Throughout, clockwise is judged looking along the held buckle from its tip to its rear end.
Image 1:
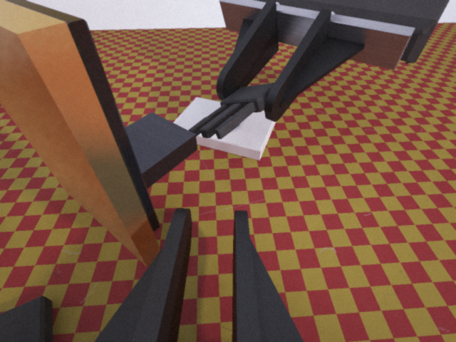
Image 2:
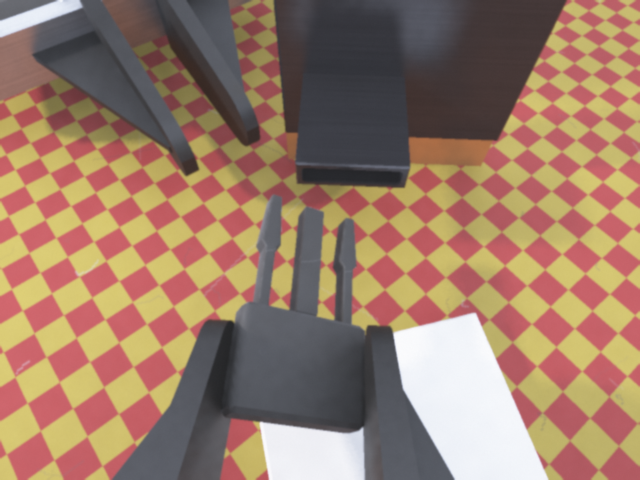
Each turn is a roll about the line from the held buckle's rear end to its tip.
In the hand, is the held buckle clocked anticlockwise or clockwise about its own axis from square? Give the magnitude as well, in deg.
25° anticlockwise
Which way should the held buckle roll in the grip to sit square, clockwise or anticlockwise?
Clockwise
